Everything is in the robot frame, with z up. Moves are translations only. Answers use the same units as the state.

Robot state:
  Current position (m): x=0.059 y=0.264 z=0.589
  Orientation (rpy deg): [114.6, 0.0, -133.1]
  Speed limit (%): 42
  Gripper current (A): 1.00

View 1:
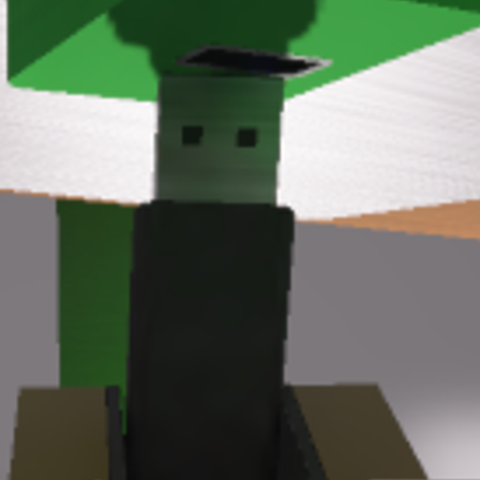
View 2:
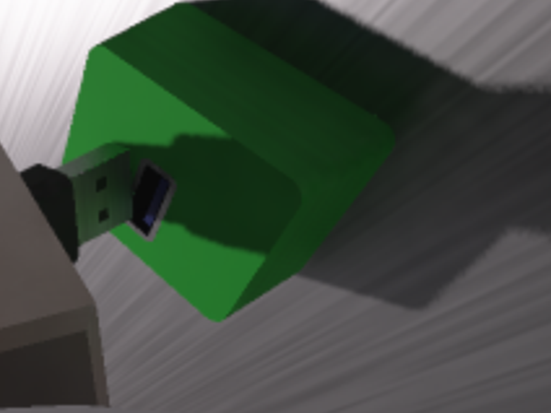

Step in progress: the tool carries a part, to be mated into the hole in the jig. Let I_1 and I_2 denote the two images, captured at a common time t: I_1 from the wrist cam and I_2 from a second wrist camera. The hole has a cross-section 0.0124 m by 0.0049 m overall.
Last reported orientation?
[114.6, 0.0, -133.1]

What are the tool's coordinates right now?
x=0.059 y=0.264 z=0.589
